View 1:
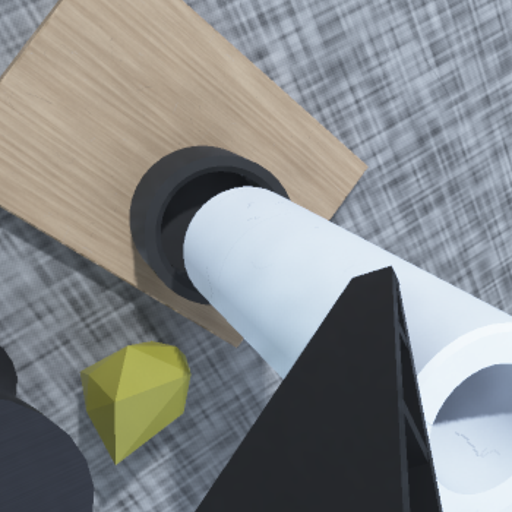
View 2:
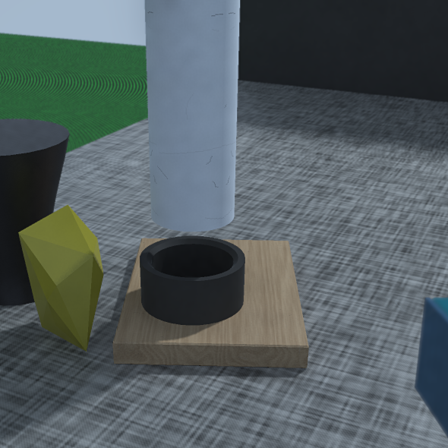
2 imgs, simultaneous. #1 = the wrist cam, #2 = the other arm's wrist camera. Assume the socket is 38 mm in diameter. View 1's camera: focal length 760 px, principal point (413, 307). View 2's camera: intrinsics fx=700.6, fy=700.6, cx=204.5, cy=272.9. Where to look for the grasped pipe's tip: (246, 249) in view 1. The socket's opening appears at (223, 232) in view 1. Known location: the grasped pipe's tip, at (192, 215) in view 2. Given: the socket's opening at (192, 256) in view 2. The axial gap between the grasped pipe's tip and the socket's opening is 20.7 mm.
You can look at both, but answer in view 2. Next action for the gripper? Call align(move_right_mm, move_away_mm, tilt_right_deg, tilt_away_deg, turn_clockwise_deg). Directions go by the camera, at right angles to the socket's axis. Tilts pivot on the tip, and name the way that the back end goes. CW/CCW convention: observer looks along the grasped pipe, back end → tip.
align(-0.1, 0.5, 0, 0, 0)
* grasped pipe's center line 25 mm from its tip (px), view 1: (277, 272)
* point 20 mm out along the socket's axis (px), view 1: (244, 248)
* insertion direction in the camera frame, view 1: [-0.51, -0.31, 0.81]
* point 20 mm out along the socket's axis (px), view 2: (192, 216)
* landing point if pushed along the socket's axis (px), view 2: (192, 257)
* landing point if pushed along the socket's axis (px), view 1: (225, 233)
